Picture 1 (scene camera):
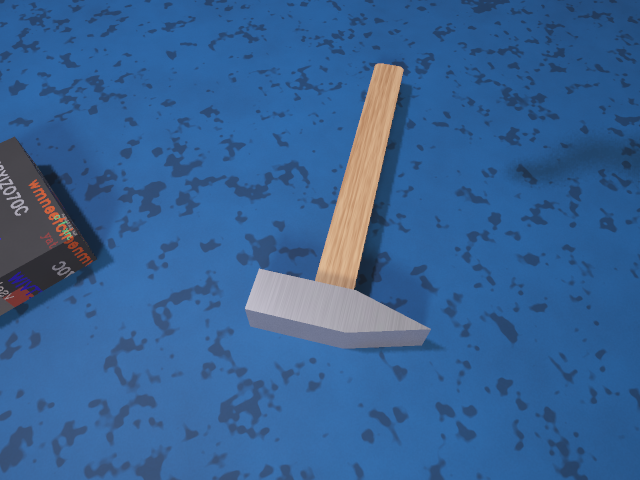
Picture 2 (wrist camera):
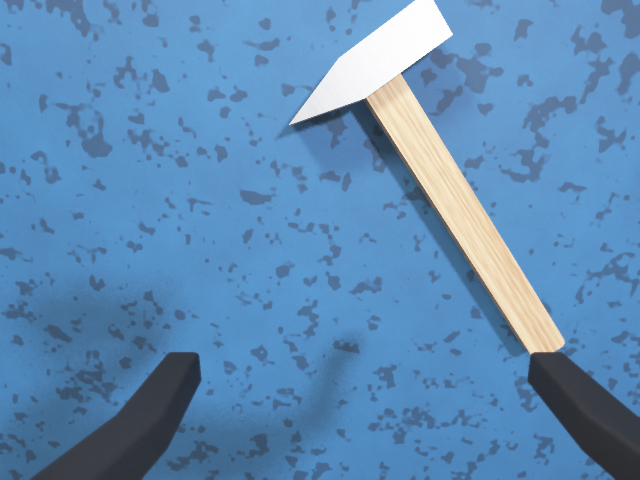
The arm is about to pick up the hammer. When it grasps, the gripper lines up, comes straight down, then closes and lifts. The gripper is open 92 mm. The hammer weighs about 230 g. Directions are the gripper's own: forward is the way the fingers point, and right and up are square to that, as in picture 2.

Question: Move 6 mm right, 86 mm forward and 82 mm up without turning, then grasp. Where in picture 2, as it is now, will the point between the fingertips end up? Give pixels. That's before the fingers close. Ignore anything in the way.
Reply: [364, 85]

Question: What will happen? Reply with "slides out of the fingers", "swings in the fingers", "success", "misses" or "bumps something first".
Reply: misses

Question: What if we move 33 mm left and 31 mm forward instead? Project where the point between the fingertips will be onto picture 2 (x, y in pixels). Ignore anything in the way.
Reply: [260, 319]

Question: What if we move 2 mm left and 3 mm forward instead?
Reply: [356, 362]

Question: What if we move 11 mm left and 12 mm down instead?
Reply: [325, 404]

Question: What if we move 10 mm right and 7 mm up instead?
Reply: [401, 346]

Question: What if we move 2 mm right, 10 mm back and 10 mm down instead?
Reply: [374, 421]

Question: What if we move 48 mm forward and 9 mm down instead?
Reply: [353, 321]

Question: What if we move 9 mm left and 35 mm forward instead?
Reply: [330, 314]
